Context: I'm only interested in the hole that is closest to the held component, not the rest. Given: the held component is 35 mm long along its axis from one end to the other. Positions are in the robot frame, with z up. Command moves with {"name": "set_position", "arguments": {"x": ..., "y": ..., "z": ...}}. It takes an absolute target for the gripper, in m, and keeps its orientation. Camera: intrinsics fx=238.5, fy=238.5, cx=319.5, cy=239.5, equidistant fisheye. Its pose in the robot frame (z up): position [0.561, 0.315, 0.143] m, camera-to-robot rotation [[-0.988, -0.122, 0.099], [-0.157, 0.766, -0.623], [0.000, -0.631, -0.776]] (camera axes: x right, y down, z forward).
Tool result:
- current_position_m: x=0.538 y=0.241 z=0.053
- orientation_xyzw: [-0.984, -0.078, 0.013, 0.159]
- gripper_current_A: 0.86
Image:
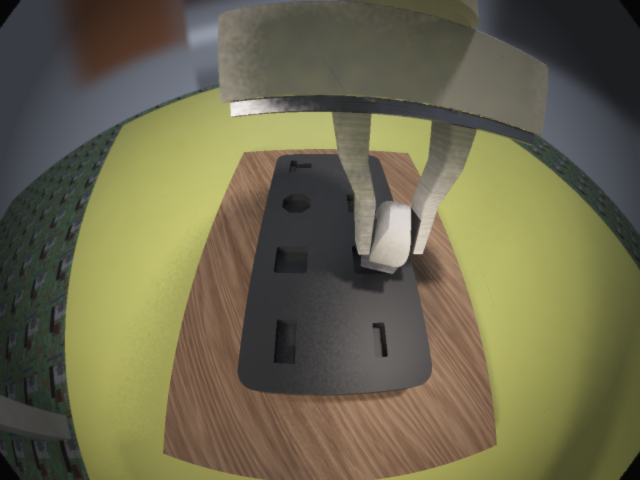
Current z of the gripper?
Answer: 0.053

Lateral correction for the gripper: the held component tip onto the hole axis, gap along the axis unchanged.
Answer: {"name": "set_position", "arguments": {"x": 0.542, "y": 0.240, "z": 0.053}}

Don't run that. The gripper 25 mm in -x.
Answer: {"name": "set_position", "arguments": {"x": 0.513, "y": 0.241, "z": 0.053}}
